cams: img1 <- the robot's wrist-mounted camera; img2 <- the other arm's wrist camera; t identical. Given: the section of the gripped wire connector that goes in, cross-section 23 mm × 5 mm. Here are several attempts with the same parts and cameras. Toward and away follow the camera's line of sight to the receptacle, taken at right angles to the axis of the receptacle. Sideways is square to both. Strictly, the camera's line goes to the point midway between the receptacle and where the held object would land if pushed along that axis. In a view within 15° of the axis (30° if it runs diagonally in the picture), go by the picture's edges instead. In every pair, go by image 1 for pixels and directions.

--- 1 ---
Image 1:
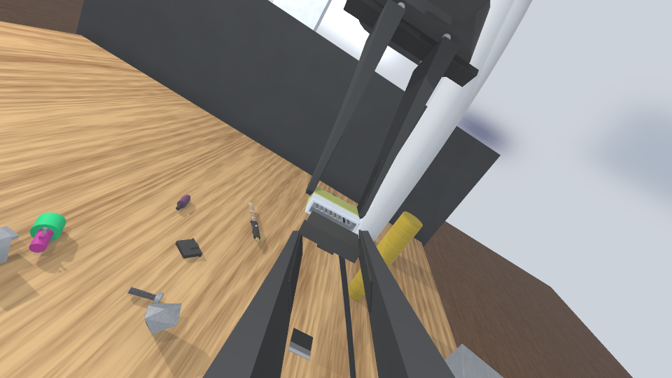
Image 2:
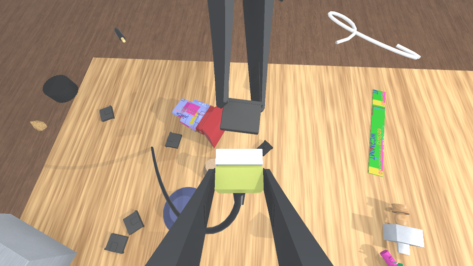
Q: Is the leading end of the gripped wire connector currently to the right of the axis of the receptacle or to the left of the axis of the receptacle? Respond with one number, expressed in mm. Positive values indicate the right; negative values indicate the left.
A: 0
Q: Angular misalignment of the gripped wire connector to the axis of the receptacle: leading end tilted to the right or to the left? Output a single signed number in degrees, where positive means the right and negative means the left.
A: 4.2
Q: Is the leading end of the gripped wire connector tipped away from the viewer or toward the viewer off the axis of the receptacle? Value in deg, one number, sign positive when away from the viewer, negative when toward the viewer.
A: 6.9
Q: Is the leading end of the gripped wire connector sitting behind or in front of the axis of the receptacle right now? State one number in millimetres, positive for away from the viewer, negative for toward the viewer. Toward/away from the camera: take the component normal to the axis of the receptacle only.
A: 0
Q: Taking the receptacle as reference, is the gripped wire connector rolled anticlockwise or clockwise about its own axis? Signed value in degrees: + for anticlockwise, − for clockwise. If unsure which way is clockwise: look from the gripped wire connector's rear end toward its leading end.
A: 1.4
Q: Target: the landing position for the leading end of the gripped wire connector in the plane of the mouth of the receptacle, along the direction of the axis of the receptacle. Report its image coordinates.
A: (332, 217)
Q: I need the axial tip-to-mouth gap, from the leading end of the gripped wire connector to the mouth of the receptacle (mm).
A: 11

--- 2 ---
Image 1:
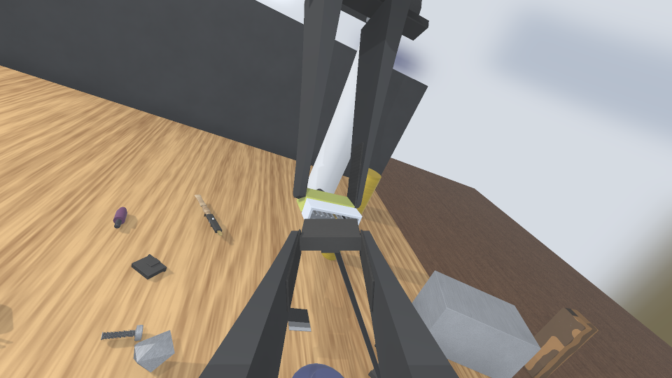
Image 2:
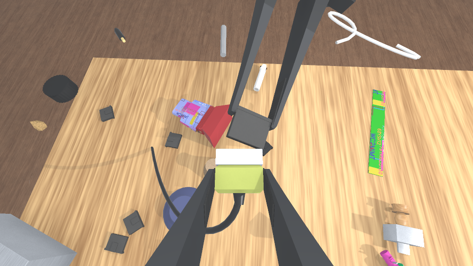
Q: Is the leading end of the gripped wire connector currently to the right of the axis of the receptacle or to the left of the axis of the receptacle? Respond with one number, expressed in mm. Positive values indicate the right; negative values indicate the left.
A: -3
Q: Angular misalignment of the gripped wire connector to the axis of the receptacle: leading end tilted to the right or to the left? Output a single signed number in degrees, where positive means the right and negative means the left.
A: 10.7
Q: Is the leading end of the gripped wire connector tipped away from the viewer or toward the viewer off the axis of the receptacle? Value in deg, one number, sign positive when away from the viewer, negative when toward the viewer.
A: 14.7
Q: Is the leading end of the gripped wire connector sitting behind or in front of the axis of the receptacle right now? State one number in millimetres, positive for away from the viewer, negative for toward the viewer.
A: -2
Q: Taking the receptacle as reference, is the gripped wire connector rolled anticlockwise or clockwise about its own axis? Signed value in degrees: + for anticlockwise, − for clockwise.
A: 18.7
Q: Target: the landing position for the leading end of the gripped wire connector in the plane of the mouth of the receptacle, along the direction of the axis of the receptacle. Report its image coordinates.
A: (328, 219)
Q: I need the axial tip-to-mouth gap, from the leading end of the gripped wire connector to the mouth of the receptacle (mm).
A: 4

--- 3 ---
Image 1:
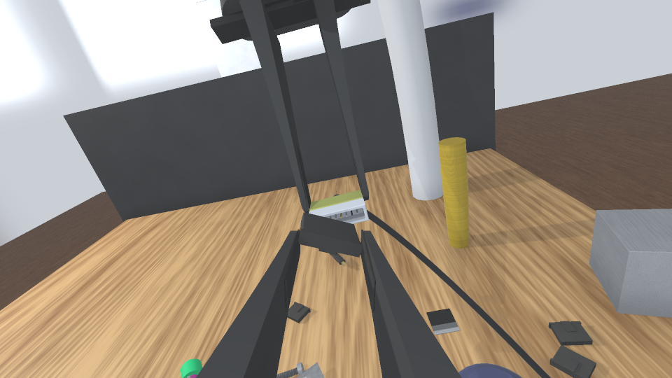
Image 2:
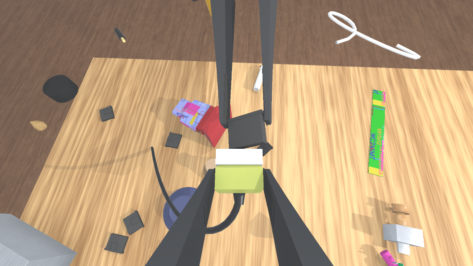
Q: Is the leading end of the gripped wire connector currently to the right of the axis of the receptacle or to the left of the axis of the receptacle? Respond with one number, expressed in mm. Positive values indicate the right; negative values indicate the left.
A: -5
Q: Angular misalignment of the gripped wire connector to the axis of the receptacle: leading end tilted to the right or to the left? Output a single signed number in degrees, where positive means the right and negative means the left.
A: -3.8
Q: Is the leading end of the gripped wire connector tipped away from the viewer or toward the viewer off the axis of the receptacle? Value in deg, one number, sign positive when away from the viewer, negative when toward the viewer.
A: -1.6
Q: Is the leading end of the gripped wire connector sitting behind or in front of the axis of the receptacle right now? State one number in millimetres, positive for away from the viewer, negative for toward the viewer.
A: 1
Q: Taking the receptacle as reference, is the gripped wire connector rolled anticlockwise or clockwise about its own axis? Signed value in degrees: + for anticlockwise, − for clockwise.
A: -31.0
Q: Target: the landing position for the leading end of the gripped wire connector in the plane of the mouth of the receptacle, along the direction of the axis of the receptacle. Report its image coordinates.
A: (327, 221)
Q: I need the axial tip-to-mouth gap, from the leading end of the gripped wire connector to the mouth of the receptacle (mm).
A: 2
